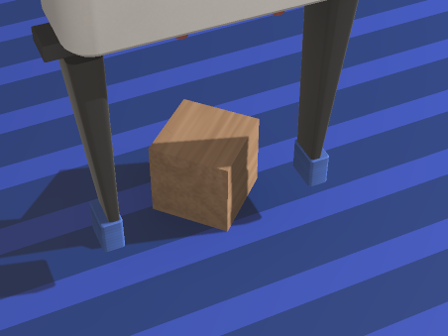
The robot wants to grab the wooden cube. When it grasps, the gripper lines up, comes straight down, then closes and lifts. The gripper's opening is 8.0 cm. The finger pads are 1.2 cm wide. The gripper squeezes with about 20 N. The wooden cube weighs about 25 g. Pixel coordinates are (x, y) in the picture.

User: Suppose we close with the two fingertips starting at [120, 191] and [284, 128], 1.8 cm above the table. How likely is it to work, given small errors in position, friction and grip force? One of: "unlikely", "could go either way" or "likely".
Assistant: likely
